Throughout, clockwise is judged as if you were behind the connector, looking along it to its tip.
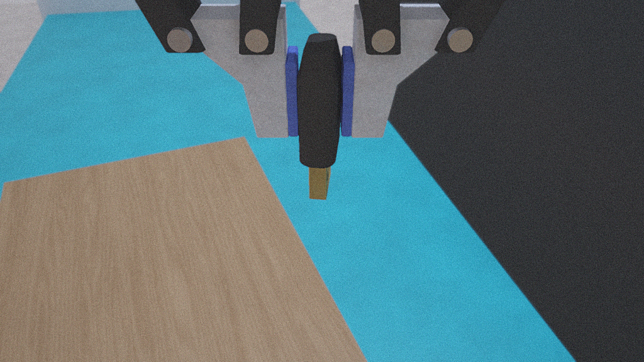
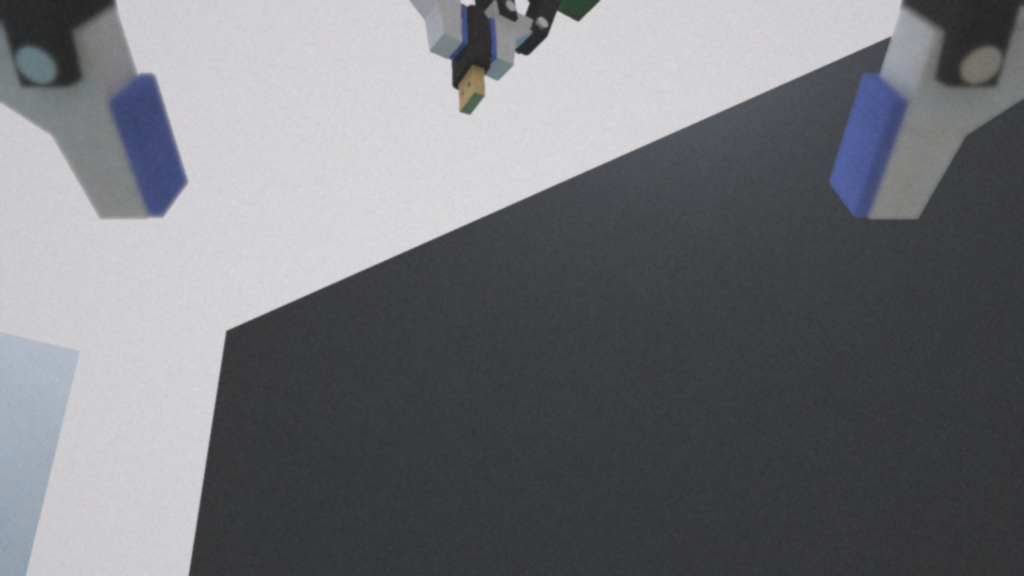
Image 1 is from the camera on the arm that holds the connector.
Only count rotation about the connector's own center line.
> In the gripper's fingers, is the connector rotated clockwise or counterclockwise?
Clockwise

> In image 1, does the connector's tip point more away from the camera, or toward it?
Away

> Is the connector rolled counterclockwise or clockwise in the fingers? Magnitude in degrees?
Clockwise, 7°
